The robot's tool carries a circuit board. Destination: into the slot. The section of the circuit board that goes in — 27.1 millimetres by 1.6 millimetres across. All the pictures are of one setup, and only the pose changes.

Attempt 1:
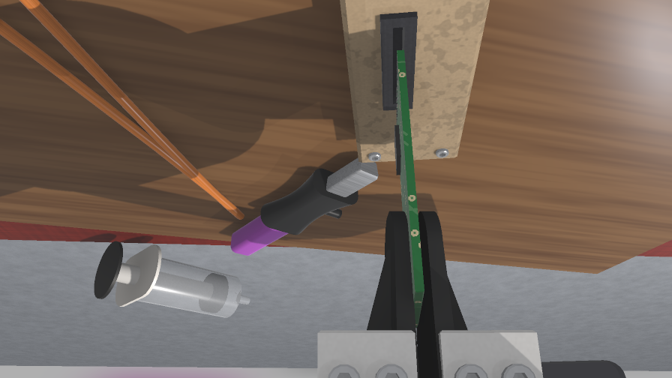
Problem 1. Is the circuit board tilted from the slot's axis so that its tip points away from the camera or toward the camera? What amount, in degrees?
0°
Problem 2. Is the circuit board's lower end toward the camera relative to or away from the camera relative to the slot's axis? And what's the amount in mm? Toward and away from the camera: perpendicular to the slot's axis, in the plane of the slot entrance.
0.0 mm
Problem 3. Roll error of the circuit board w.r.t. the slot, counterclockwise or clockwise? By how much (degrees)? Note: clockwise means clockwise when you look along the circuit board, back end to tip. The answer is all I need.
0°
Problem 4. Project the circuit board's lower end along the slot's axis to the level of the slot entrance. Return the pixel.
(398, 69)
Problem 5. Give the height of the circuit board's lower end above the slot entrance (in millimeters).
5.9 mm

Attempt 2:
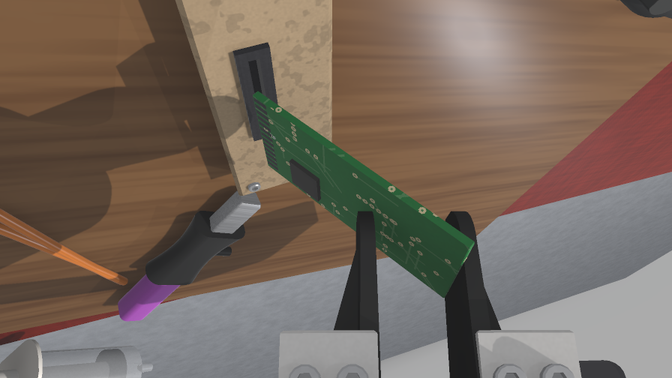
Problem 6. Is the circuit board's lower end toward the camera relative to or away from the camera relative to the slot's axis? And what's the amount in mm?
Toward, 3.8 mm
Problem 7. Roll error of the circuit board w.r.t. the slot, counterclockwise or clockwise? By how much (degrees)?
0°
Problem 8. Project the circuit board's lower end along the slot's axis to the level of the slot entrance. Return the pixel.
(249, 92)
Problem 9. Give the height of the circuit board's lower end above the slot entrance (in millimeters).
12.1 mm

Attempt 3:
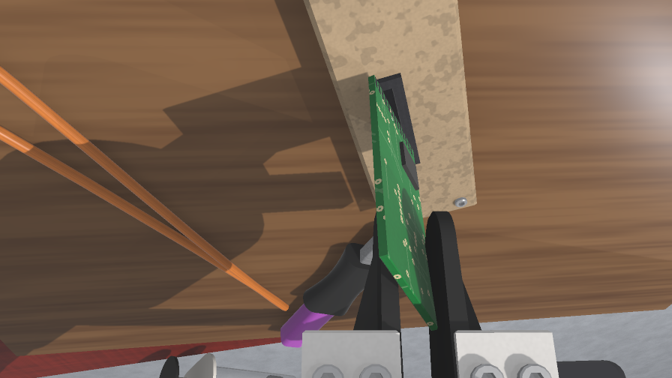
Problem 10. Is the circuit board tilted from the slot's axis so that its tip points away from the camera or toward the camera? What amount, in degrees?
Away, 7°
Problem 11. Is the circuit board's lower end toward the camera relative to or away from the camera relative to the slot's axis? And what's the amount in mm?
Toward, 6.8 mm
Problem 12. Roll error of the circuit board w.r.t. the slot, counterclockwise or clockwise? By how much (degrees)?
Counterclockwise, 11°
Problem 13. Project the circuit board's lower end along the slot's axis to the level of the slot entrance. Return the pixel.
(390, 110)
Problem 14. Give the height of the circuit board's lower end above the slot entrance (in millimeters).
2.0 mm

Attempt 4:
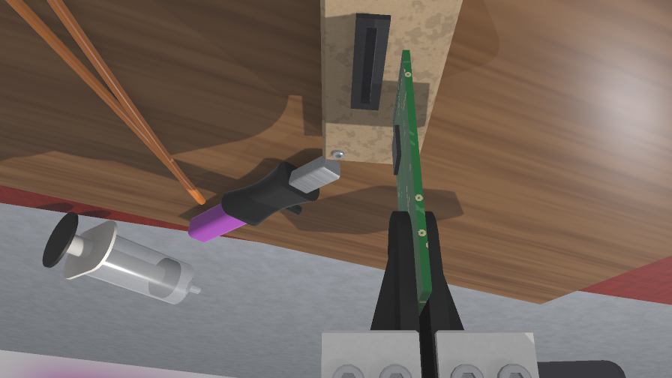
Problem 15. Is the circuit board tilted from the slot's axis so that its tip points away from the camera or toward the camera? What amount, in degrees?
Toward, 2°
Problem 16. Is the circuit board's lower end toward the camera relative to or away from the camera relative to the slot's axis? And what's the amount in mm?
Toward, 4.5 mm
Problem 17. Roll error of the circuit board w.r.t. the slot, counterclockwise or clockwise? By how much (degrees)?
Counterclockwise, 2°
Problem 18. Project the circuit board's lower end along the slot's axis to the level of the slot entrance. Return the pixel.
(401, 57)
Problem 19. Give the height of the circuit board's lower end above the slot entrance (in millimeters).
10.2 mm

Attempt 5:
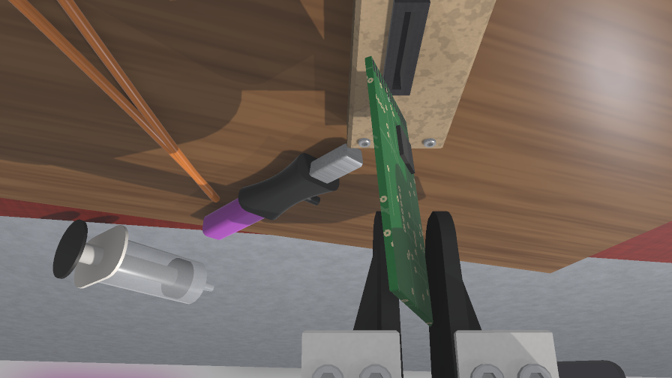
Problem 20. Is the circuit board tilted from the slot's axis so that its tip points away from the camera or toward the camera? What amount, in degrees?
Away, 2°
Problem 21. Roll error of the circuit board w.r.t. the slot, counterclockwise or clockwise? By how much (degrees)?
Counterclockwise, 24°
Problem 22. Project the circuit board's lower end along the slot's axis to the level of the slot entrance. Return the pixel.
(384, 56)
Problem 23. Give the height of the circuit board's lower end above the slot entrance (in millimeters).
11.5 mm

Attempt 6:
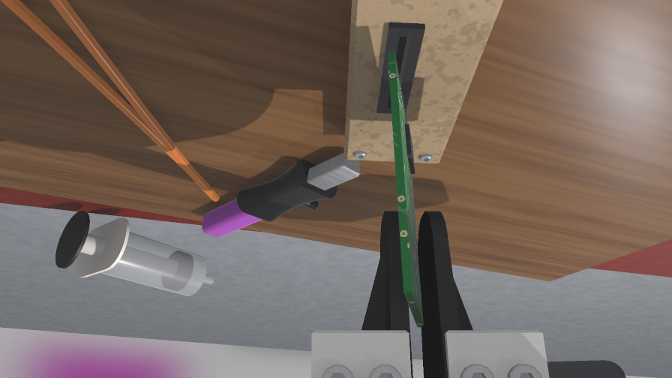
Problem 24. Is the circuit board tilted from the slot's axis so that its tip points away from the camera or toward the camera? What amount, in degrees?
Away, 1°
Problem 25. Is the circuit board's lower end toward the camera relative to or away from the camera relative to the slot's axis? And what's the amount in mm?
Toward, 3.1 mm
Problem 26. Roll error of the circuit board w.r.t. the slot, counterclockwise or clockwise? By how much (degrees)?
Counterclockwise, 14°
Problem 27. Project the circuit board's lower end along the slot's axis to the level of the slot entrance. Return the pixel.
(398, 67)
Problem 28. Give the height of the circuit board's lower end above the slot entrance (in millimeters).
6.3 mm

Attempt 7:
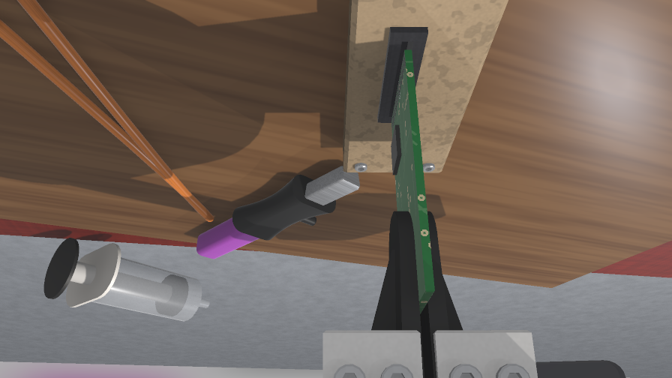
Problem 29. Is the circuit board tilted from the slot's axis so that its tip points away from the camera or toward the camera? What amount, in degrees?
0°
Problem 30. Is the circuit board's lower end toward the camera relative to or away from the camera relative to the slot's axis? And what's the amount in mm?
0.0 mm
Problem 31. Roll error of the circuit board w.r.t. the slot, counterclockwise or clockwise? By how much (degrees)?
0°
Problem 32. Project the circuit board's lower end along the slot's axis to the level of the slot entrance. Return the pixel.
(400, 83)
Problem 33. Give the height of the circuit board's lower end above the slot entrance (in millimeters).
1.7 mm

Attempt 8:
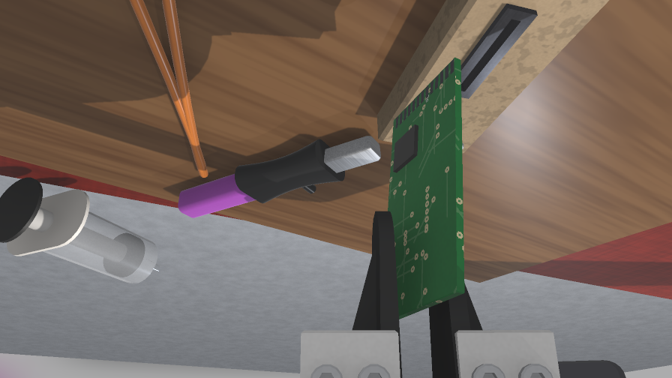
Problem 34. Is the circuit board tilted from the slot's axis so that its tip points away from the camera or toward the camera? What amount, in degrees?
Away, 4°
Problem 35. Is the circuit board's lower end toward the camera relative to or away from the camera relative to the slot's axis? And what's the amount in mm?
Toward, 9.7 mm
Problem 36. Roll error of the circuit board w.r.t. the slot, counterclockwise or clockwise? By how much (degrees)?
Clockwise, 9°
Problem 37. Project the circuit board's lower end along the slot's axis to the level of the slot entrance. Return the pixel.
(419, 46)
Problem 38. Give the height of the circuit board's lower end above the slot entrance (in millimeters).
14.7 mm
